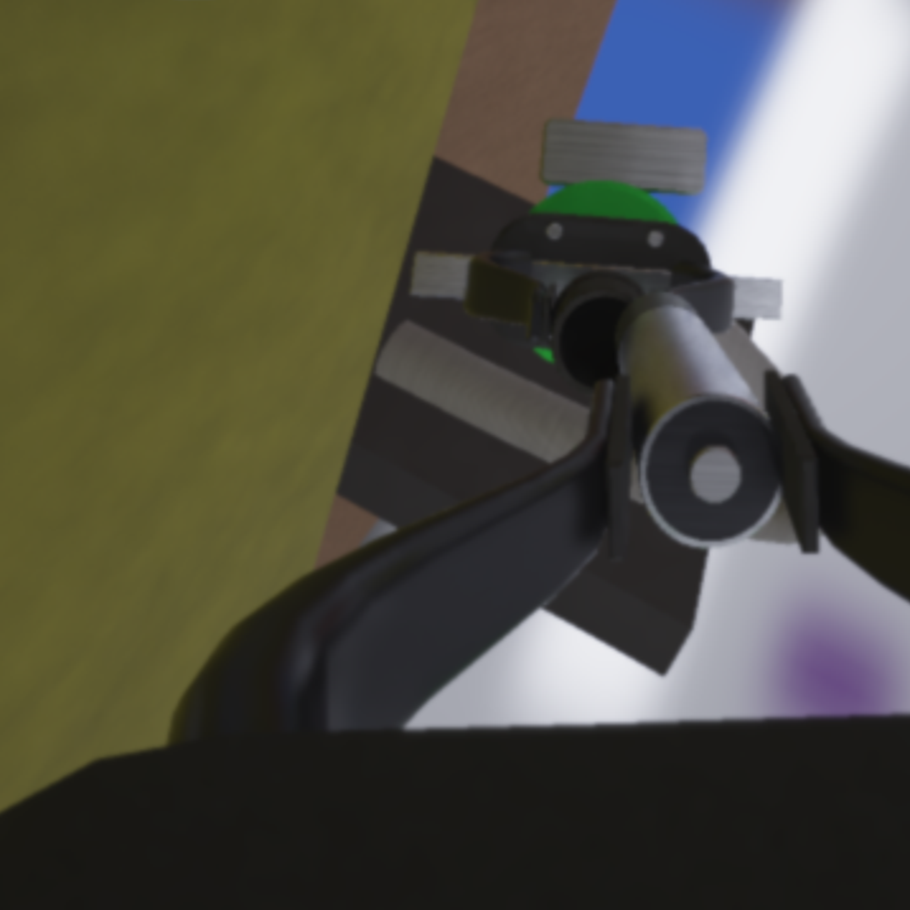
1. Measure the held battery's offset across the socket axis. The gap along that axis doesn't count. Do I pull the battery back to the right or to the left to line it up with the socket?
left
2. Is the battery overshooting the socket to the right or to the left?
right
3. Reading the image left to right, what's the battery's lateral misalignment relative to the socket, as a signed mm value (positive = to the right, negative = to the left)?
+11.6 mm
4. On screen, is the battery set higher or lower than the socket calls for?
higher
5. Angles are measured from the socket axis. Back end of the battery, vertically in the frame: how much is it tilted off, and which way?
3°, down
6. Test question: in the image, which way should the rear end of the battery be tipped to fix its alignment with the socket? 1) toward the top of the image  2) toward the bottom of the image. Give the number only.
1
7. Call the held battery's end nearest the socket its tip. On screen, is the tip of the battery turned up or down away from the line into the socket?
up
